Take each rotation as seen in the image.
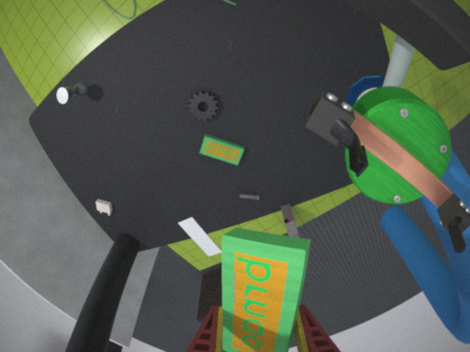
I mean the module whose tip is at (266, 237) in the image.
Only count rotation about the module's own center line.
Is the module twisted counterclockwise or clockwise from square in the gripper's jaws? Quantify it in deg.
26.7 degrees clockwise
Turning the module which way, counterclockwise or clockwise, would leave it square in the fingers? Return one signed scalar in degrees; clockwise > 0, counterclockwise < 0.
-26.7
